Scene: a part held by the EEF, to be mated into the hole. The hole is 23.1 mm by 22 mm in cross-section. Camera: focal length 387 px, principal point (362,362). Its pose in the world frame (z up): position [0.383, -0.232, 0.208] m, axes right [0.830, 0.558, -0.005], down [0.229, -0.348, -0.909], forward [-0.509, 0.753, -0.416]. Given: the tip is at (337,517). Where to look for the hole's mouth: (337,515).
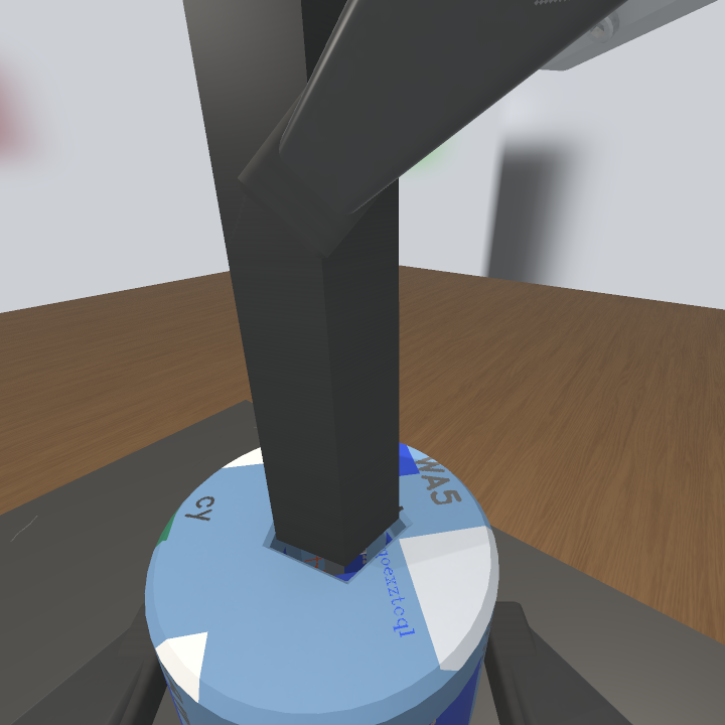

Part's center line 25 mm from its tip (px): (325,384)
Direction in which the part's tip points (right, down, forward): [0.04, 0.92, 0.40]
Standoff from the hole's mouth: 2.1 mm
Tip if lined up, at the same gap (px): (336,506)
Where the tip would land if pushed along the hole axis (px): (337,526)

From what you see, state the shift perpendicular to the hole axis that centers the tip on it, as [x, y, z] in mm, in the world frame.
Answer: [-1.6, 1.9, 0.0]

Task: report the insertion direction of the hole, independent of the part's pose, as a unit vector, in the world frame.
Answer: [0.01, -0.01, -1.00]

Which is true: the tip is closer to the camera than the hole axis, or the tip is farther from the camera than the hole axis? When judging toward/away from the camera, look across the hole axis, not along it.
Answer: Closer

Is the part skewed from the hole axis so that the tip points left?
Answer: No

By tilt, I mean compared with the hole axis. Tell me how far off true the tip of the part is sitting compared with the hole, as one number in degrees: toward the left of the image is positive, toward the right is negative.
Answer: -2.0°

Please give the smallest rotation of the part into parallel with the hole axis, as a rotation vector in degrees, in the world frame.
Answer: [-1, 2, 0]

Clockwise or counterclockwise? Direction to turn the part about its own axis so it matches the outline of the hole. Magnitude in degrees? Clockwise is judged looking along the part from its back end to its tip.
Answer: 0.3 degrees clockwise
